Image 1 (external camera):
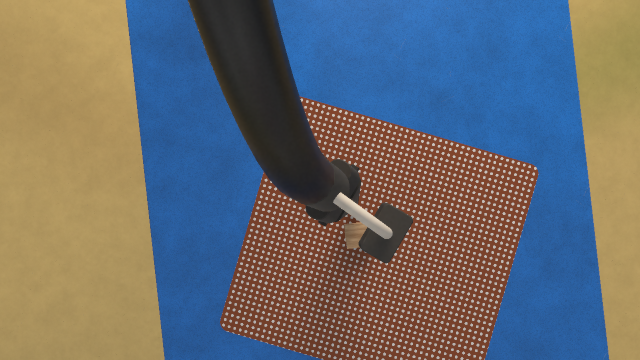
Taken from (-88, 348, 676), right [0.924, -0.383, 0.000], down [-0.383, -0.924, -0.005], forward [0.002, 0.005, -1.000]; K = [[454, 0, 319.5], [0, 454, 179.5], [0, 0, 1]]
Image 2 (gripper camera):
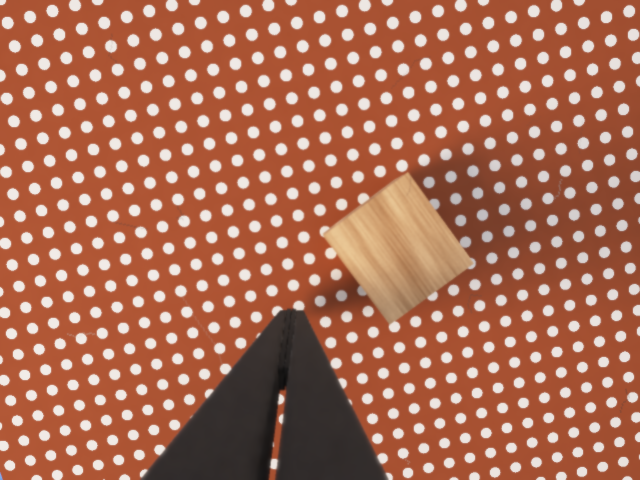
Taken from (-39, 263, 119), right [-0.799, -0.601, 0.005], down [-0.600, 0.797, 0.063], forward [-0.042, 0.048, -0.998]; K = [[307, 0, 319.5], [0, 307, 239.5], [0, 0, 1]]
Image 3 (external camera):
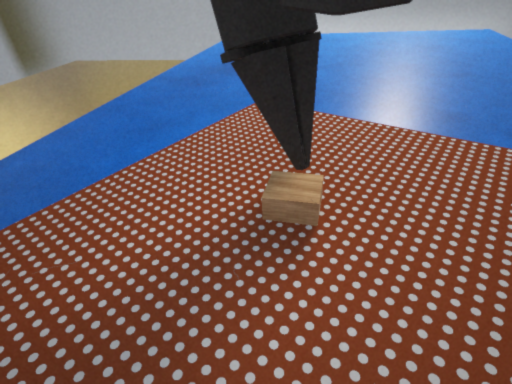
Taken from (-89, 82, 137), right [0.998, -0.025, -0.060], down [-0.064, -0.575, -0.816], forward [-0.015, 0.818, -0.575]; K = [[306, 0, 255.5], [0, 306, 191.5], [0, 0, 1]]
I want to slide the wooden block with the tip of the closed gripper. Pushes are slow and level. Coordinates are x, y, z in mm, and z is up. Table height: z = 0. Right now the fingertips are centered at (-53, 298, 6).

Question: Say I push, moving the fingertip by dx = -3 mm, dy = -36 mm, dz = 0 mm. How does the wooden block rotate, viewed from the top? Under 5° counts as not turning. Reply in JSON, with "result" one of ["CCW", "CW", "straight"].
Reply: {"result": "CW"}
